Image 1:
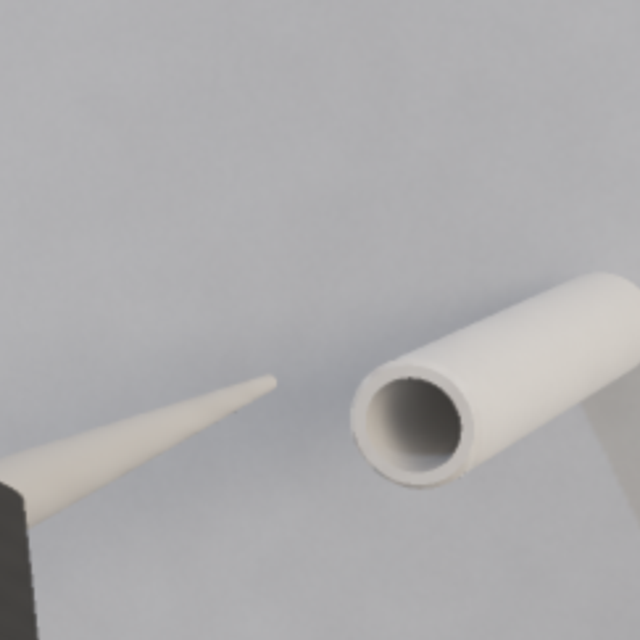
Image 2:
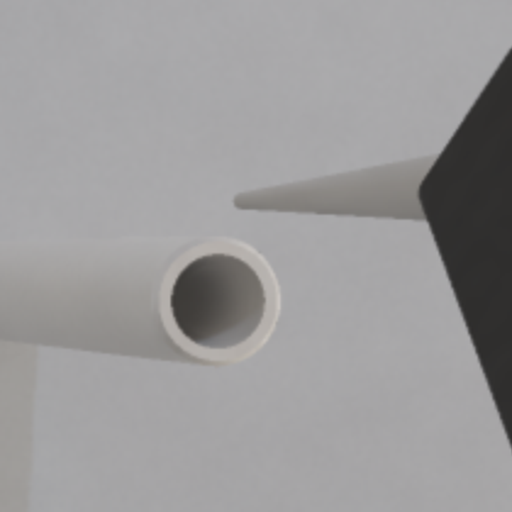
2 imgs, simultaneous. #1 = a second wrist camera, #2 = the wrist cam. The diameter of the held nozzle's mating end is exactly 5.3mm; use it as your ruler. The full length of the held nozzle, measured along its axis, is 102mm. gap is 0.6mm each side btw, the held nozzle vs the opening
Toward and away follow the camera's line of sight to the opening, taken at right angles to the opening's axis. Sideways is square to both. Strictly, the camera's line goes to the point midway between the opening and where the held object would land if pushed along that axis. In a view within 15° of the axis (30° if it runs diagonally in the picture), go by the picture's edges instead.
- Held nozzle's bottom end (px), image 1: [269, 382]
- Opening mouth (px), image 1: [413, 425]
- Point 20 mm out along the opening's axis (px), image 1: [304, 483]
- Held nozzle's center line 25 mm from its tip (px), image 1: [83, 463]
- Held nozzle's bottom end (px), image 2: [241, 200]
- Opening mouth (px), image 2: [218, 301]
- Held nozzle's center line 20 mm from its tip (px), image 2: [387, 191]
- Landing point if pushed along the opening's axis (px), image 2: [174, 205]
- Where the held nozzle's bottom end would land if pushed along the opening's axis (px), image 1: [327, 357]

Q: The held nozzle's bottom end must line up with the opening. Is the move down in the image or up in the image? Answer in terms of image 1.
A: Down

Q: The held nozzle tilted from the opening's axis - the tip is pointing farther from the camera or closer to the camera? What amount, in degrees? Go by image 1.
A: Closer, 3°

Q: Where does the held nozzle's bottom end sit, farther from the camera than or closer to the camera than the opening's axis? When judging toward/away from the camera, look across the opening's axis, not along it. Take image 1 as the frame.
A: Farther

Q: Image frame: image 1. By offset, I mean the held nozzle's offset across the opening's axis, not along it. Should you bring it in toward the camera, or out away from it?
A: In toward the camera
